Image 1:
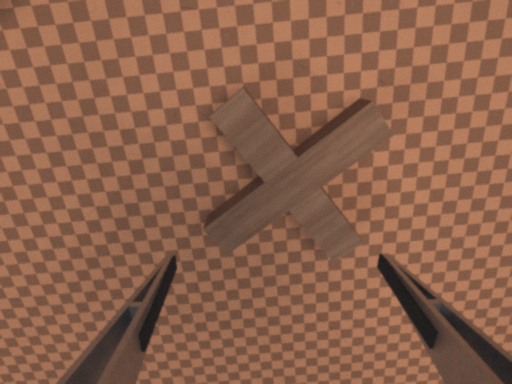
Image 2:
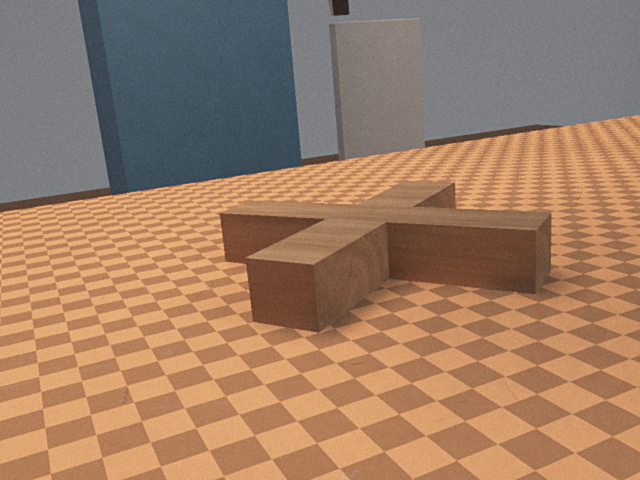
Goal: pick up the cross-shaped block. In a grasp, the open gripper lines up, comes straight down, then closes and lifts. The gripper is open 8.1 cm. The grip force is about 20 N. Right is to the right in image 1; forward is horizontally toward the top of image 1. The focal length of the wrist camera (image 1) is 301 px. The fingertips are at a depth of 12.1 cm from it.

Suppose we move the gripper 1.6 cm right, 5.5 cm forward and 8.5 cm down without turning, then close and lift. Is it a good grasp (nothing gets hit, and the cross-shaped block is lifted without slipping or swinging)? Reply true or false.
false

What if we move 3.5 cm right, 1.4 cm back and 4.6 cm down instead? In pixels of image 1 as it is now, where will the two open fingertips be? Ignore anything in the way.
[259, 233] and [403, 233]

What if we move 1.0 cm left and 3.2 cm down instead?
[171, 224] and [334, 223]

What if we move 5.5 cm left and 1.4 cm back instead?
[47, 290] and [242, 289]

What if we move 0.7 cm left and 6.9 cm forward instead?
[131, 76] and [386, 76]

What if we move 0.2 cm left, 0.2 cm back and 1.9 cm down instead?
[182, 241] and [356, 239]

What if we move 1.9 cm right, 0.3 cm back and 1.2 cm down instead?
[227, 251] and [409, 250]

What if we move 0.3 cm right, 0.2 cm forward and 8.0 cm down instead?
[209, 187] and [334, 187]
